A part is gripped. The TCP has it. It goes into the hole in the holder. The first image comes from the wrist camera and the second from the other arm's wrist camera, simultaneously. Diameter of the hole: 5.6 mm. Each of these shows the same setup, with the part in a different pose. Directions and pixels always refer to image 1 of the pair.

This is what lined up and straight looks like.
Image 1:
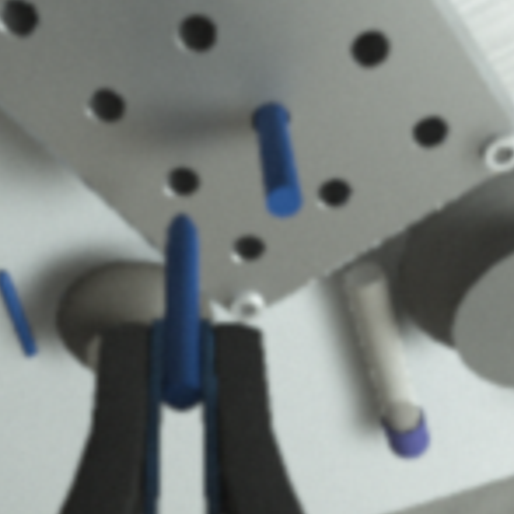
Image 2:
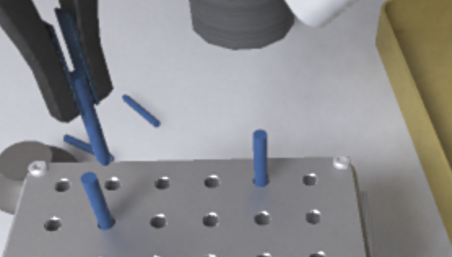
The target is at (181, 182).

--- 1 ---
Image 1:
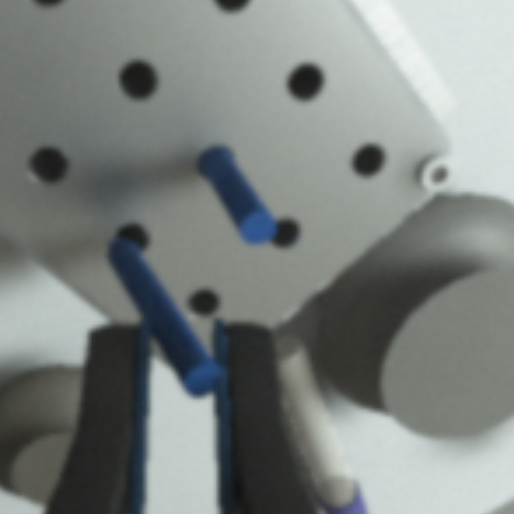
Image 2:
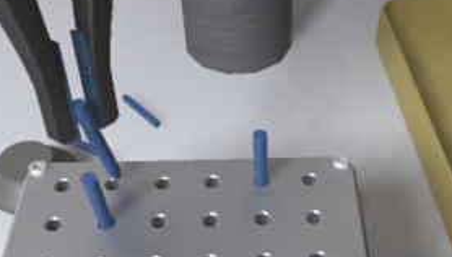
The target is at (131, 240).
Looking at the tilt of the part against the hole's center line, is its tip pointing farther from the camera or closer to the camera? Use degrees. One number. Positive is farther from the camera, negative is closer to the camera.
-2

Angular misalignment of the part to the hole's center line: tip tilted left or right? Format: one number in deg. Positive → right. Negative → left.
-8

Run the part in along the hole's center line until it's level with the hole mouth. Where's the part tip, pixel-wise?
(115, 239)

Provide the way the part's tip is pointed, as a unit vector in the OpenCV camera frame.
[-0.37, -0.49, 0.79]

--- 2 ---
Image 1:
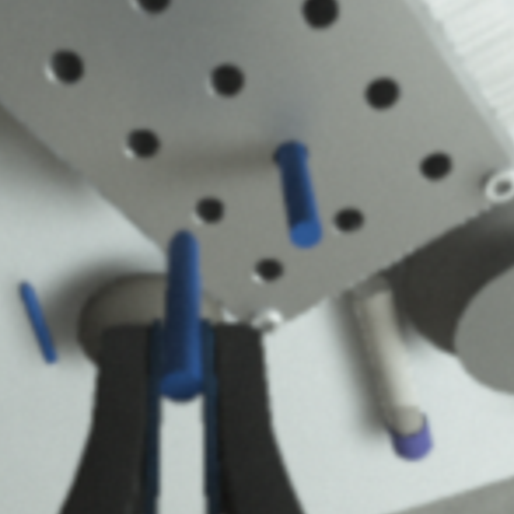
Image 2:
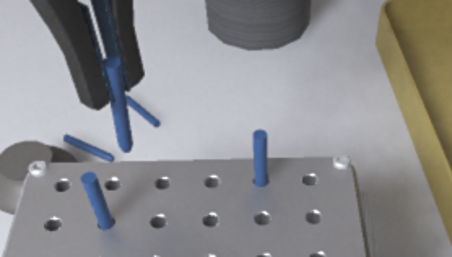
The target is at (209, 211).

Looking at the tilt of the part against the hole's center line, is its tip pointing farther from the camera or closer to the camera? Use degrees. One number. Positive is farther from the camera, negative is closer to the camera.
7

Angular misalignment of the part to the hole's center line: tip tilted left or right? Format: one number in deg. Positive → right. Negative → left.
0

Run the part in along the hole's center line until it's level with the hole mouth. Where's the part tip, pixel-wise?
(183, 173)

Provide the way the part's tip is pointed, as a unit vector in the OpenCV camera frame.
[-0.01, -0.55, 0.84]
